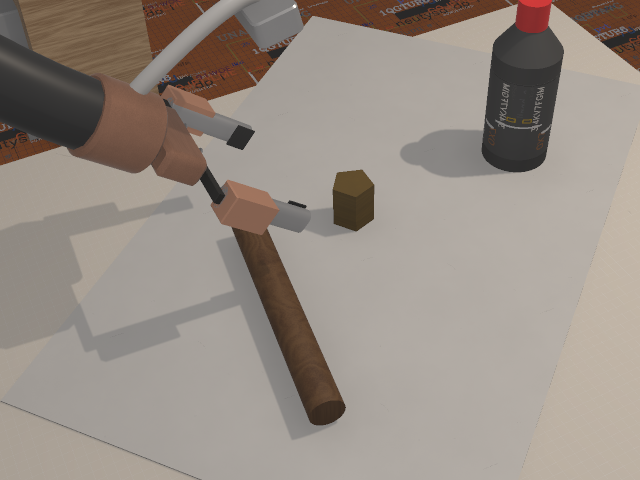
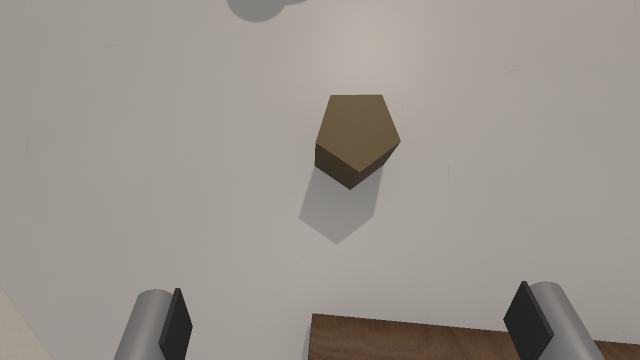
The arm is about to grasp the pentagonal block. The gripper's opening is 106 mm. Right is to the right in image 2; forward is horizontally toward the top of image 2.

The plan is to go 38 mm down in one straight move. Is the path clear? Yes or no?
Yes
